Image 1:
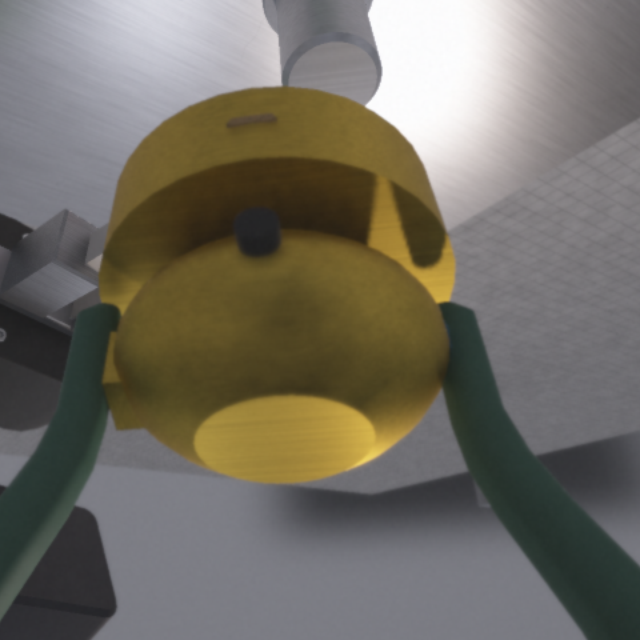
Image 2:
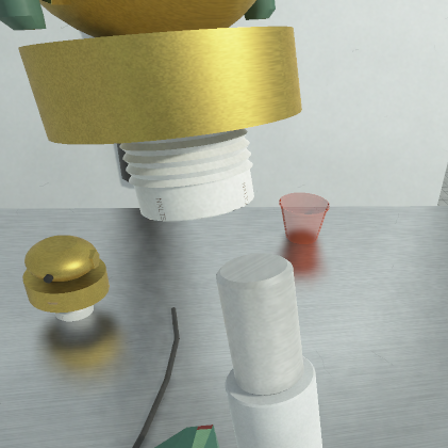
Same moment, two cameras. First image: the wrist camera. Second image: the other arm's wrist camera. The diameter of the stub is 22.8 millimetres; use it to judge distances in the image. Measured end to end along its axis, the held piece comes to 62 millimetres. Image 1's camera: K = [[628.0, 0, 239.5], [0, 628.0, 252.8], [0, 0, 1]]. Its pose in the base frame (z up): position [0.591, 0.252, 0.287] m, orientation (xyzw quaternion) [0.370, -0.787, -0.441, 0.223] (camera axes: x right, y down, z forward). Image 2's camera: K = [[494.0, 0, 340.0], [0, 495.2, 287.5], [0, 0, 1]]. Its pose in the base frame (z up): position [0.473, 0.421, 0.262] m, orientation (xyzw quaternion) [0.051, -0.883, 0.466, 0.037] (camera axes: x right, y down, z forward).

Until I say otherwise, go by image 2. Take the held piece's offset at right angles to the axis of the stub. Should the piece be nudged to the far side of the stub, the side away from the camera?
Yes
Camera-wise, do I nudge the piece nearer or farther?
farther
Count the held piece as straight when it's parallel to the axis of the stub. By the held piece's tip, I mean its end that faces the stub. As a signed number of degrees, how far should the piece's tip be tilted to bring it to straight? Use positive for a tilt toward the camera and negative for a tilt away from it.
-2°
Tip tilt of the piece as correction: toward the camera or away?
As correction, the tip should be tilted 2° away from the camera.
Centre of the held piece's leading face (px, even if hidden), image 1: [267, 158]
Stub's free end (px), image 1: [332, 82]
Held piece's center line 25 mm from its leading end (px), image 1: [272, 245]
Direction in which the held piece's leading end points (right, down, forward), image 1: [-0.01, -0.71, 0.70]
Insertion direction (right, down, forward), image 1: [0.00, -0.74, 0.67]
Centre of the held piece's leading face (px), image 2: [199, 203]
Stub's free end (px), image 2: [254, 266]
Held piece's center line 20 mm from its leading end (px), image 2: [181, 120]
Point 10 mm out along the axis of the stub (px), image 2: [249, 235]
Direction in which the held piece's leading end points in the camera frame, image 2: [0.08, 0.89, 0.44]
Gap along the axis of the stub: 24.2 mm
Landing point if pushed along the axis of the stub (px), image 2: [215, 288]
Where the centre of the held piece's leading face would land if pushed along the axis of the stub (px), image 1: [264, 90]
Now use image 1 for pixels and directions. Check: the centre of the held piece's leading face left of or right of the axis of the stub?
Left
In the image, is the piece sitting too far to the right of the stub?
No
